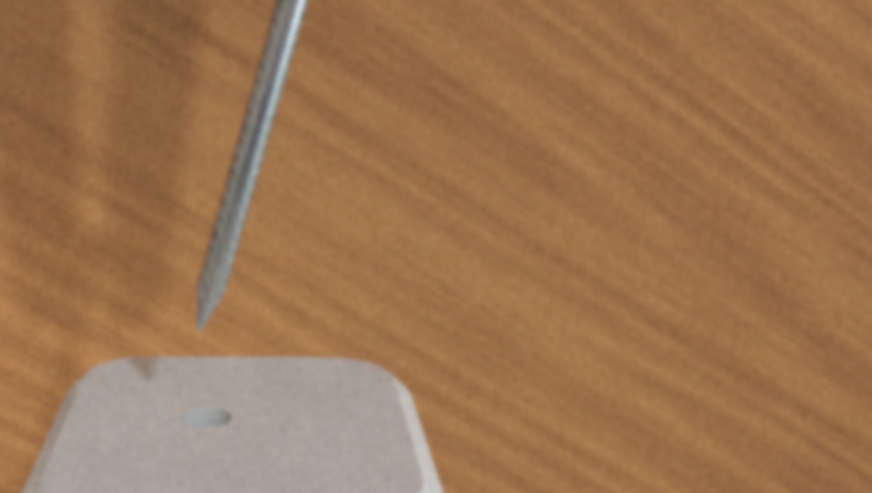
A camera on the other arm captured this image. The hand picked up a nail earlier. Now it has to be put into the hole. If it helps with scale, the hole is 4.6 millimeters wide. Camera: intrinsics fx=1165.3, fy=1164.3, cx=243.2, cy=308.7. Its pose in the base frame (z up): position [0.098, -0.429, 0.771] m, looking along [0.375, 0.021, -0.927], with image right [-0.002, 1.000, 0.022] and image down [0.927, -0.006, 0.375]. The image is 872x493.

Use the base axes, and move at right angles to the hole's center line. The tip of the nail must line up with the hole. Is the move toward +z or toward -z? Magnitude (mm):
-z, 3.7 mm

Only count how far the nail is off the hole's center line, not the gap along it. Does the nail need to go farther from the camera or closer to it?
Farther from the camera, by 3.7 mm.

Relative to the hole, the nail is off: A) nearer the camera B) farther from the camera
A

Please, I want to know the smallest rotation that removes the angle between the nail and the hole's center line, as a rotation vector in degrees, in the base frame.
[-1, 0, 16]

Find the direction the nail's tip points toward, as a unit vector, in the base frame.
[0.96, -0.27, 0.09]

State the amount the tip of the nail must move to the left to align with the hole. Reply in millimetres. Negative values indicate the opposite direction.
-0.5

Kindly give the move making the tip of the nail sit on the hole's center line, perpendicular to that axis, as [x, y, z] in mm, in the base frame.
[0.3, 0.4, -3.7]

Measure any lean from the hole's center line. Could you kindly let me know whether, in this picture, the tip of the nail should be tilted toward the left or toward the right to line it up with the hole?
The tip should be tilted toward the right.

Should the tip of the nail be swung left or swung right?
It should be swung right.
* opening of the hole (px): [205, 417]
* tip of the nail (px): [199, 330]
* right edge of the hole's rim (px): [231, 416]
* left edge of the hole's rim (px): [179, 417]
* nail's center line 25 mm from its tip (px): [285, 26]
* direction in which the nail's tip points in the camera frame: [-0.27, 0.92, 0.27]
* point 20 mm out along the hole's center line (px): [203, 190]
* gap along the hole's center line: 9.2 mm
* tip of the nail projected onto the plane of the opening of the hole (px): [200, 434]
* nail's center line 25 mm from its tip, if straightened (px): [195, 14]
